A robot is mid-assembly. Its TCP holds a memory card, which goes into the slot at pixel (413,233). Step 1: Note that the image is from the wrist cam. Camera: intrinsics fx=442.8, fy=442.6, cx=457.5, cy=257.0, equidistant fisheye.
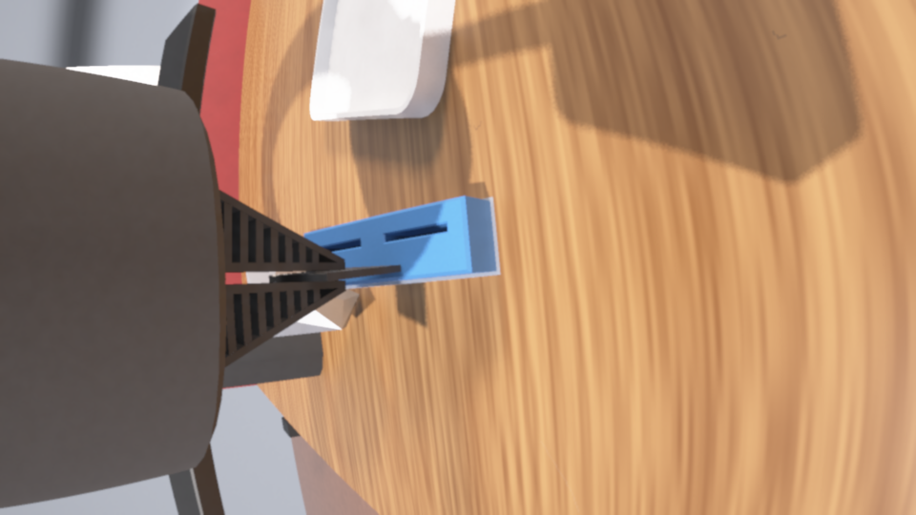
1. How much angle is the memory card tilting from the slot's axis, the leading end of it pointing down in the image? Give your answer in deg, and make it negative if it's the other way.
-3
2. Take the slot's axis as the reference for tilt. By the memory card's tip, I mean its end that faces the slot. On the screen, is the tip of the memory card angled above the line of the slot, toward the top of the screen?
Yes
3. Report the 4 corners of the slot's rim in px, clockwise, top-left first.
x=383, y=234, x=445, y=223, x=446, y=231, x=384, y=242
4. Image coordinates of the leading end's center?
x=370, y=269
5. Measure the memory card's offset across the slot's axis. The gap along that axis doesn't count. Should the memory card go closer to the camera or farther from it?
Closer
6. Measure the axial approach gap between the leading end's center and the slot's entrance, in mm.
1.5
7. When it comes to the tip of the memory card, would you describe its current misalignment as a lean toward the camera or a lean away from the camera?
Away
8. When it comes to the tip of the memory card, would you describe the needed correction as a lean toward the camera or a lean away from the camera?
Toward
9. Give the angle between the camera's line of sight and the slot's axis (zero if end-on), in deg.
40
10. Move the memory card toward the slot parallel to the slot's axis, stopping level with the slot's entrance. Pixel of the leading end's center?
x=374, y=269
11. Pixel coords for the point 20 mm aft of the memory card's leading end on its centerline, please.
x=327, y=274
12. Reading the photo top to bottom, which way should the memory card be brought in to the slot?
Toward the top
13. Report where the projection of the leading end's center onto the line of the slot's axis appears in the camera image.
x=410, y=233
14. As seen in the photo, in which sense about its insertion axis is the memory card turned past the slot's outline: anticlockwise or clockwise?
clockwise
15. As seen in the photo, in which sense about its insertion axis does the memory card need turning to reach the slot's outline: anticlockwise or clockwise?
anticlockwise
